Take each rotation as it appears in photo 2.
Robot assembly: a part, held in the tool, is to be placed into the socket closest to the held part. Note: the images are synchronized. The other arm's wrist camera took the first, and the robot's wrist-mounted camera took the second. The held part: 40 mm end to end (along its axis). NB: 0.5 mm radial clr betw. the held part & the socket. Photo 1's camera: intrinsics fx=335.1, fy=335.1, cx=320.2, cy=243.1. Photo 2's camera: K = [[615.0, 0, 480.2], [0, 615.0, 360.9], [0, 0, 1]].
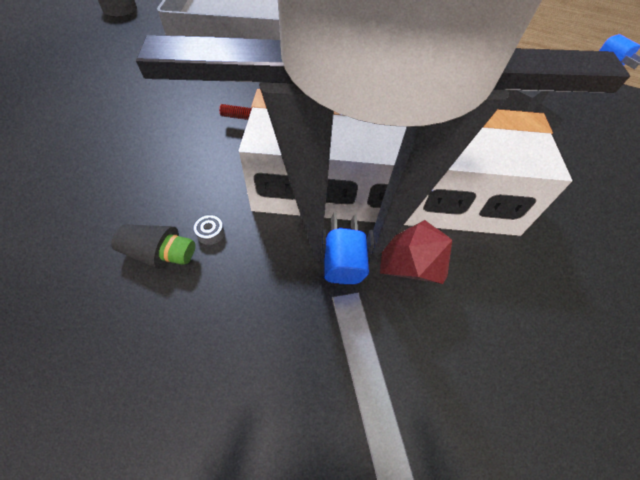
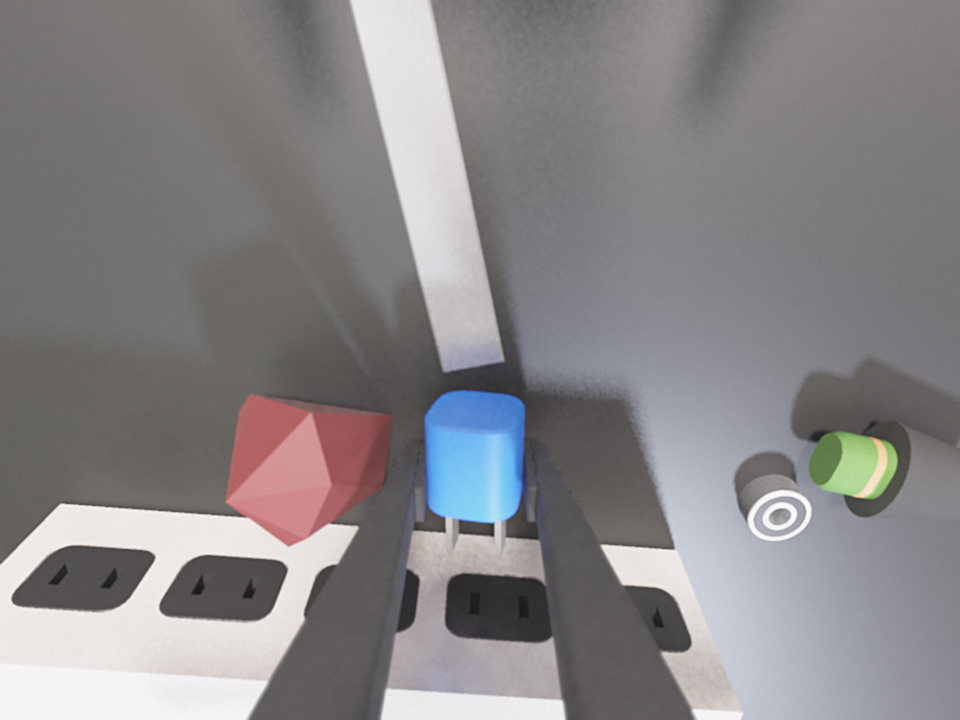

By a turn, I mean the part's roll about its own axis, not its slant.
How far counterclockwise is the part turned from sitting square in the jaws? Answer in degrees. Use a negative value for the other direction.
-13
